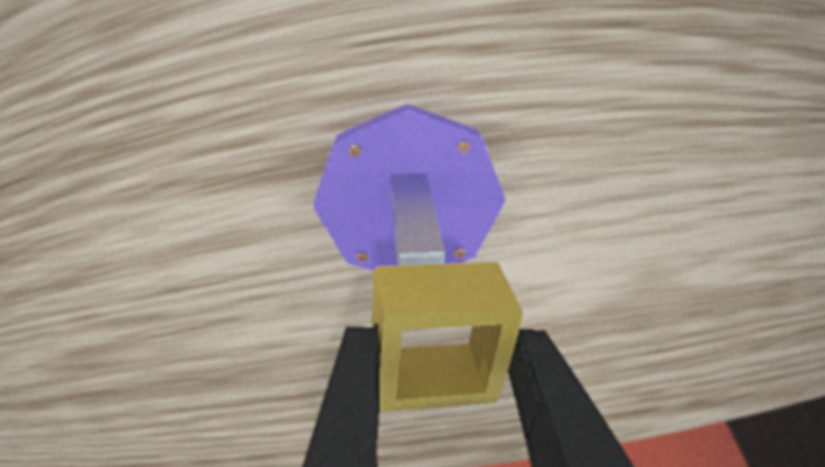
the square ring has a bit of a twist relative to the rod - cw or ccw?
cw
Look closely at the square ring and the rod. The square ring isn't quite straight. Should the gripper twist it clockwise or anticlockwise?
anticlockwise
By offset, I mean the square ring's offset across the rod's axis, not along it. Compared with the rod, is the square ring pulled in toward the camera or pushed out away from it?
Pulled in
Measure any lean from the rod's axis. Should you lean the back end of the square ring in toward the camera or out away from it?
toward
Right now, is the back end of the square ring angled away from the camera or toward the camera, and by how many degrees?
Away from the camera, 2.6 degrees
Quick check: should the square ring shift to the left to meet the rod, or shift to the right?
It should shift to the left.
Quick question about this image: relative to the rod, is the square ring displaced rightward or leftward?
It's displaced rightward.
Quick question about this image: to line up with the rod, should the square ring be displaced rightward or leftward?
It should be displaced leftward.
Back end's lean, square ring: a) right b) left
a
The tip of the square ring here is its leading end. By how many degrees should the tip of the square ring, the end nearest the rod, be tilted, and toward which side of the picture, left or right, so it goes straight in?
5.5° to the right
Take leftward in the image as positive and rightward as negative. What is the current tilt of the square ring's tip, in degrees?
5.5°
